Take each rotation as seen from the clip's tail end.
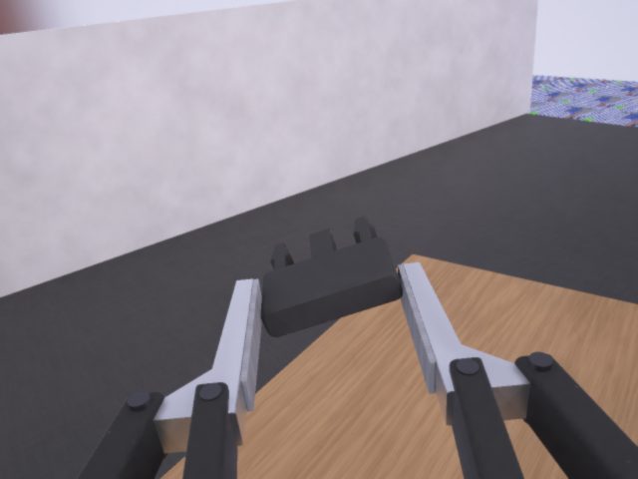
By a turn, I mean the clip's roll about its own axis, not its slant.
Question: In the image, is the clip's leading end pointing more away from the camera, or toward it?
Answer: away
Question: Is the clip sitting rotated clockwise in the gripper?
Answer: no
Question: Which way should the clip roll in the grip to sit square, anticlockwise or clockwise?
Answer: clockwise
